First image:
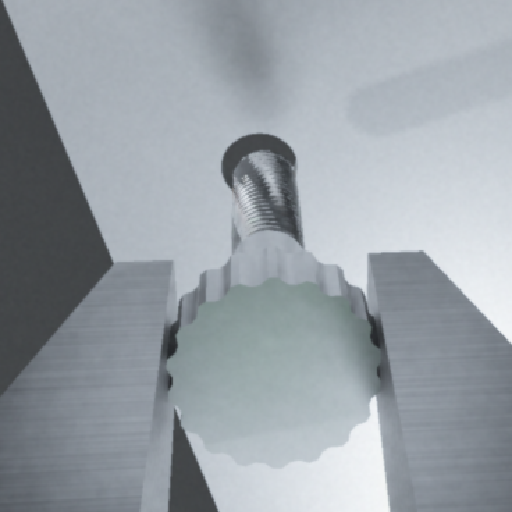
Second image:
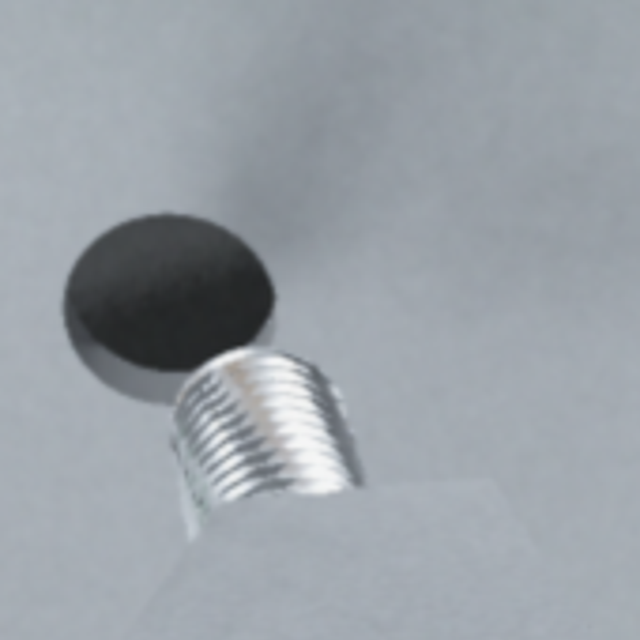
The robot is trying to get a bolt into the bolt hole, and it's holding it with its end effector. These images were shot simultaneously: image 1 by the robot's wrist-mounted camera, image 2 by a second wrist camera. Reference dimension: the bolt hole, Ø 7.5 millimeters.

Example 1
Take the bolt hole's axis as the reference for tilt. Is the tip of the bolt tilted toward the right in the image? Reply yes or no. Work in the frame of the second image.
no

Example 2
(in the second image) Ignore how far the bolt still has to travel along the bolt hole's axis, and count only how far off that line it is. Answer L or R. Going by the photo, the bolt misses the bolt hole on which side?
R

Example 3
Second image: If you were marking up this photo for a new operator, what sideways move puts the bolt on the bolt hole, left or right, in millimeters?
Left, 3.2 mm

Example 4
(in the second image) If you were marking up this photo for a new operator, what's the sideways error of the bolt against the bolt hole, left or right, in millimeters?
Right, 3.2 mm
